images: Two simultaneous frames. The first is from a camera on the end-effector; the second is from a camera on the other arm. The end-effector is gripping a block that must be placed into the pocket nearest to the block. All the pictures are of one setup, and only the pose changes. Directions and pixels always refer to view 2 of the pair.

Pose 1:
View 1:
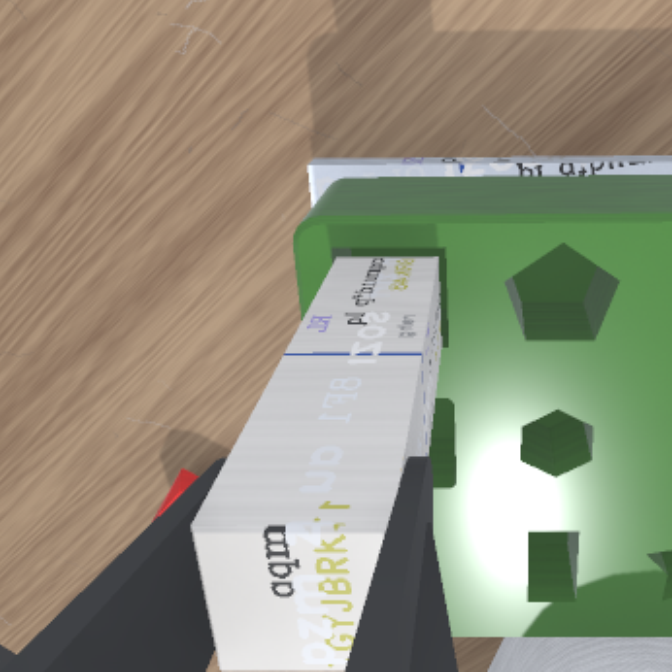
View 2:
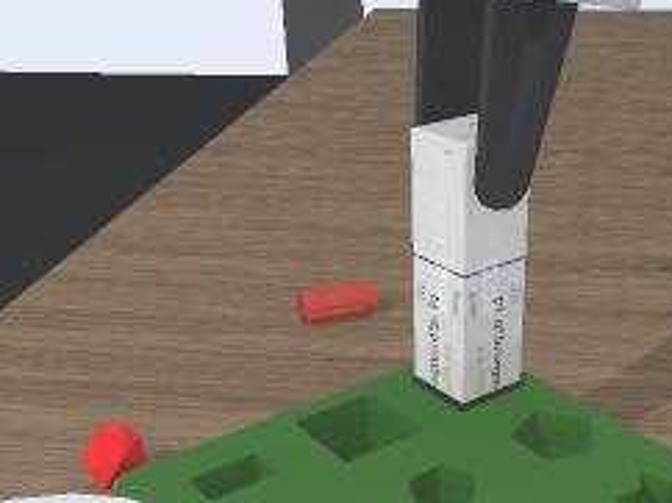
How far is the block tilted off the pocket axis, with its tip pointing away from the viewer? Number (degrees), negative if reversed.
0
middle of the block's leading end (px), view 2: (467,378)
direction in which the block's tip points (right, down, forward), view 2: [0.02, 0.85, 0.52]
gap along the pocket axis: 1 mm

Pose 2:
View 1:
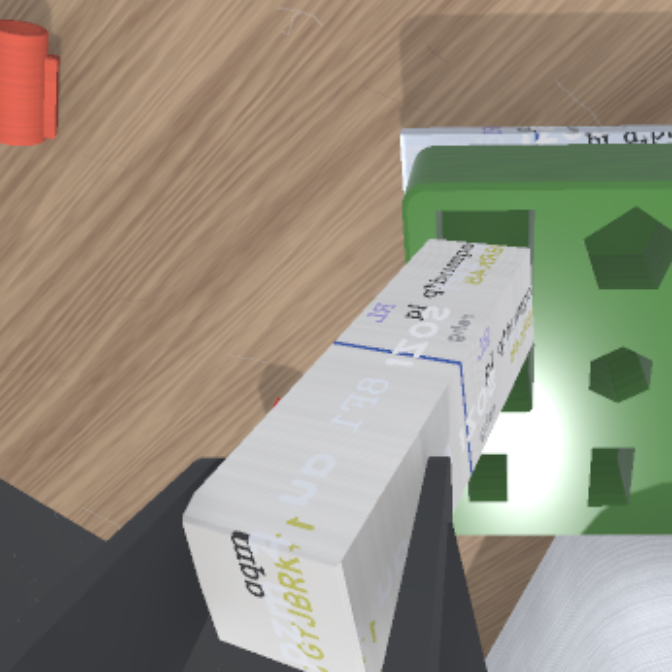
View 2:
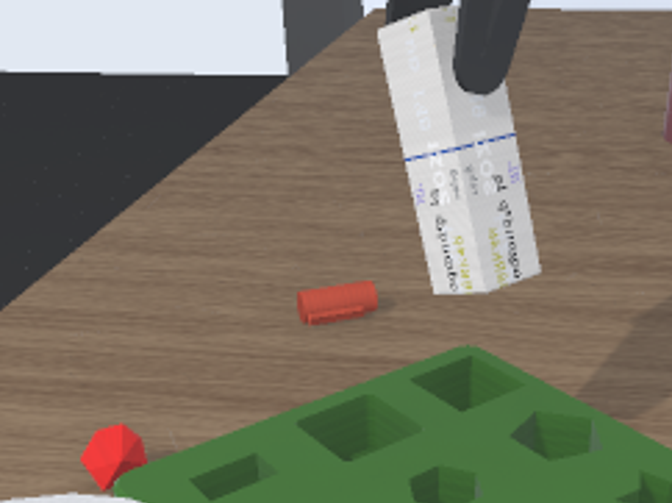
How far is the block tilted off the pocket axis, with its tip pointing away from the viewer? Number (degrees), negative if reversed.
-15
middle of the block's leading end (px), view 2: (487,284)
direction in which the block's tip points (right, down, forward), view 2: [0.22, 0.94, 0.27]
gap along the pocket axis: 26 mm

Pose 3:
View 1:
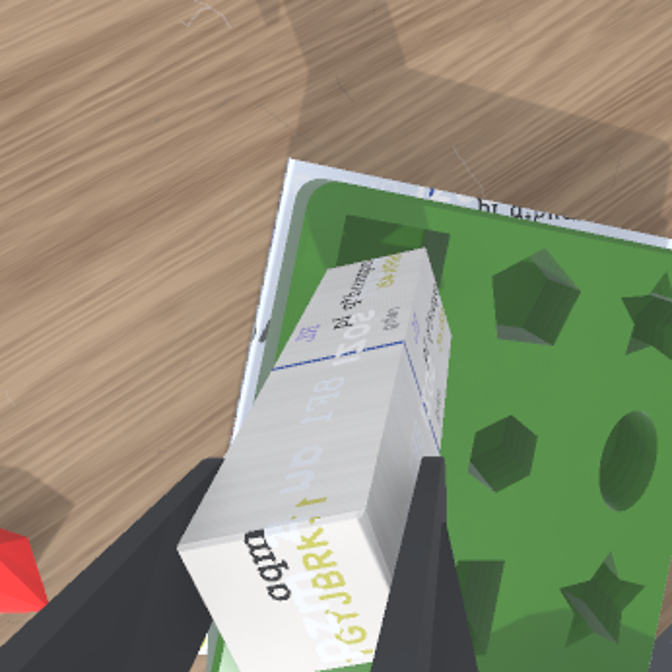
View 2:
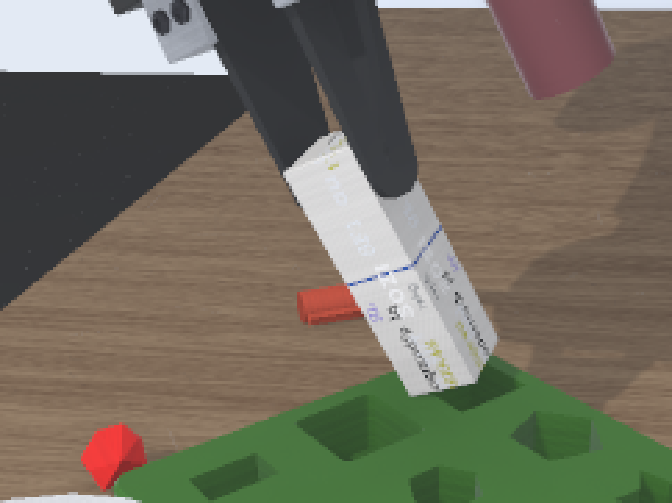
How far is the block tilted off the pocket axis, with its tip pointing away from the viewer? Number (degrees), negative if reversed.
0
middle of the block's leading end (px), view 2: (455,368)
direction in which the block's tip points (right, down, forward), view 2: [0.46, 0.77, 0.44]
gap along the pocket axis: 5 mm
